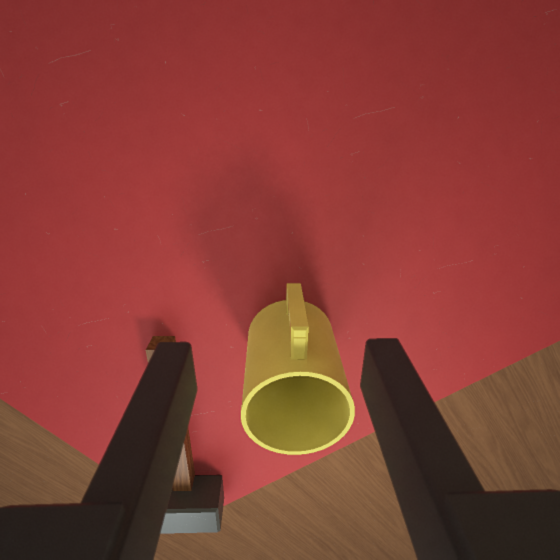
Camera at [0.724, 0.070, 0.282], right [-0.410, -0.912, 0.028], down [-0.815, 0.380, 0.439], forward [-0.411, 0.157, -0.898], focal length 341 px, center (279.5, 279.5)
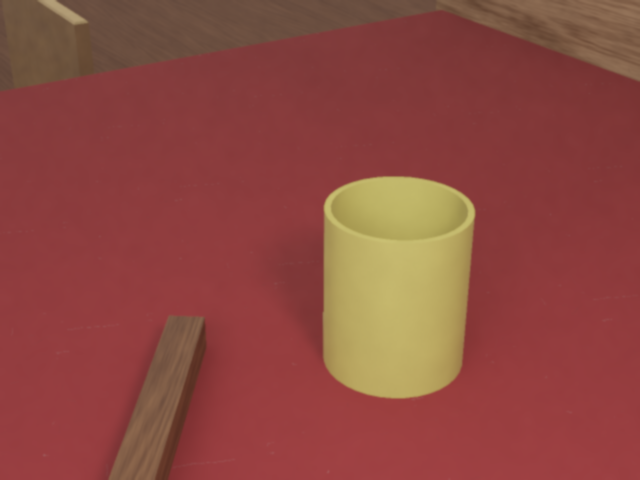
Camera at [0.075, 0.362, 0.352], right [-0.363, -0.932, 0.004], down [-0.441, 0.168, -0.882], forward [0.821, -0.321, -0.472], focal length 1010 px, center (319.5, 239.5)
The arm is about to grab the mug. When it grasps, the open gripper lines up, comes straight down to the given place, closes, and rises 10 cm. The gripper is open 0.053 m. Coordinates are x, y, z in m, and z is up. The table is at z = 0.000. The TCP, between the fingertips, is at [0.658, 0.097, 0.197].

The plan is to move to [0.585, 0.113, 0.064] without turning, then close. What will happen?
It's held firmly, and lifts cleanly.
